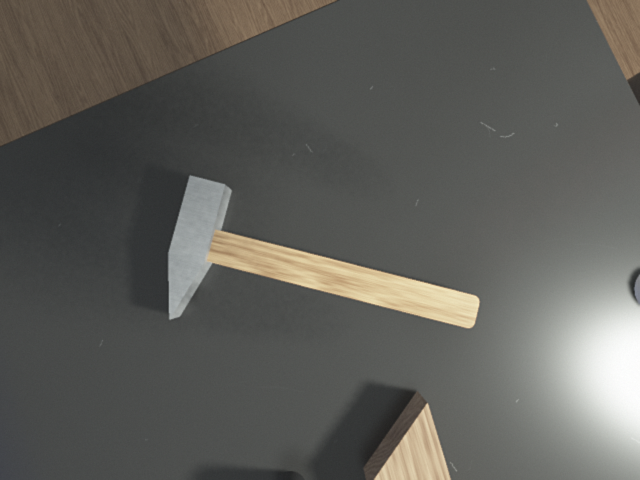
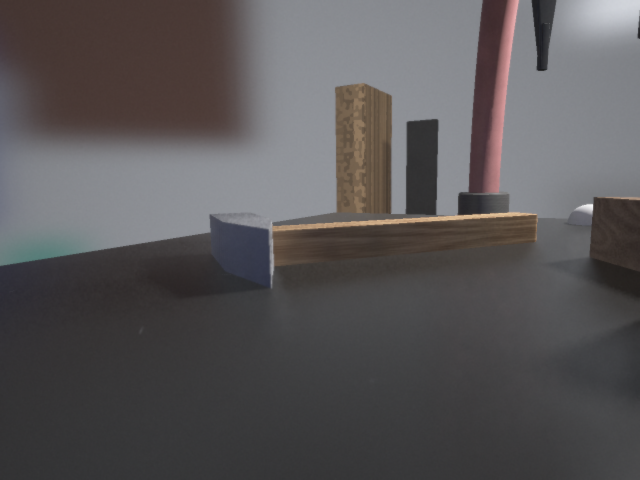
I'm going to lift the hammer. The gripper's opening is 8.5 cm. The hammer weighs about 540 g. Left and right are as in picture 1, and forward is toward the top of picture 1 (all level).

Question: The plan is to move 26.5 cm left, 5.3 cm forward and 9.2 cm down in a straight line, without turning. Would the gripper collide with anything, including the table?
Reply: No.
